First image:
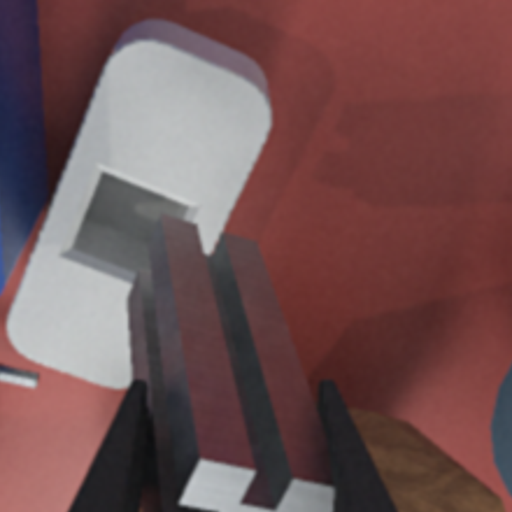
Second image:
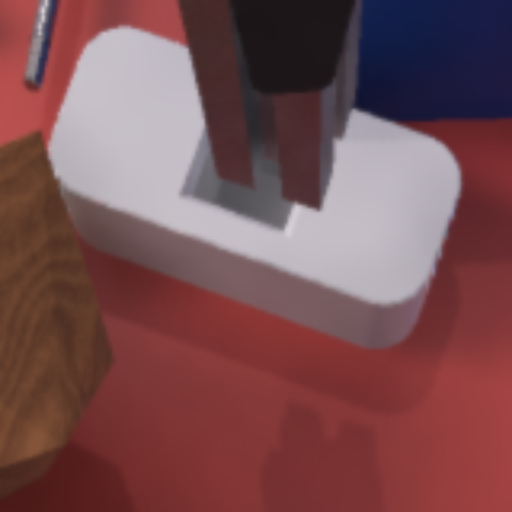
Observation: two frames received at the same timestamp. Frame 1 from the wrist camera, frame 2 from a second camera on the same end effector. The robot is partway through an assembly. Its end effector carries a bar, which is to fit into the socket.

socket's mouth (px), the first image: [128, 231]
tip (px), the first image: [191, 270]
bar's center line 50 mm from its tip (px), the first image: [226, 441]
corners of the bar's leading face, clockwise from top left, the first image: [160, 213], [257, 241], [219, 323], [126, 299]
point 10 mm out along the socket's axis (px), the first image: [123, 250]
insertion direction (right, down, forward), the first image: [0.00, -0.42, 0.91]
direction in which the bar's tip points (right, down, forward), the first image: [-0.14, -0.46, 0.87]
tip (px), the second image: [285, 137]
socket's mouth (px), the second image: [254, 161]
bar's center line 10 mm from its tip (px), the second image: [283, 107]
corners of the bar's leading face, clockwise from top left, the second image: [250, 62], [355, 97], [320, 211], [217, 177]
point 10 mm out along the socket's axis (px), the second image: [253, 129]
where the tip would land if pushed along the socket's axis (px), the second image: [285, 233]
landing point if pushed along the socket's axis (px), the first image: [197, 209]
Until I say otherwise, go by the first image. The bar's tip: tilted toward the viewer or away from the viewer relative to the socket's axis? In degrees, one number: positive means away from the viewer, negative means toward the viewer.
-1
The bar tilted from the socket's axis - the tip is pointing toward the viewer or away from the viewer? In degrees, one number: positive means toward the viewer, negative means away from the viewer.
1
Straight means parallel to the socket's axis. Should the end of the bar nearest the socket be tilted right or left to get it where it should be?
right
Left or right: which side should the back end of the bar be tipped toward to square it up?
Left
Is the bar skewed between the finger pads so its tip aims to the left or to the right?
left
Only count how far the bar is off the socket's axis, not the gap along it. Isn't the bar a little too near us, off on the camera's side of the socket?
Yes
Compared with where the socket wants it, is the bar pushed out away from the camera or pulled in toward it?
Pulled in
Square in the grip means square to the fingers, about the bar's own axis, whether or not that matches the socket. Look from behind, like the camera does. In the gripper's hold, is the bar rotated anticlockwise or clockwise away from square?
It's rotated clockwise by 22 degrees.
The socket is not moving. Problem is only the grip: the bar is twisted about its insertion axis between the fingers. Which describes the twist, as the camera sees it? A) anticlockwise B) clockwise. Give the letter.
B
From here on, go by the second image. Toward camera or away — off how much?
15.6 mm toward the camera.
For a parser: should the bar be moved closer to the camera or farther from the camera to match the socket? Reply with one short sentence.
It should be moved farther from the camera.
